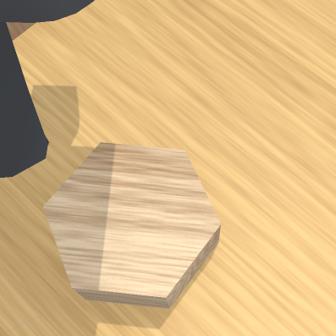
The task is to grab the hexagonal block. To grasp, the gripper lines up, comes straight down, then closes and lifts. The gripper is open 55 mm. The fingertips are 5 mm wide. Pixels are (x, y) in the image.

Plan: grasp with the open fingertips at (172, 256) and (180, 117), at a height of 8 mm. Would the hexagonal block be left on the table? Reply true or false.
true
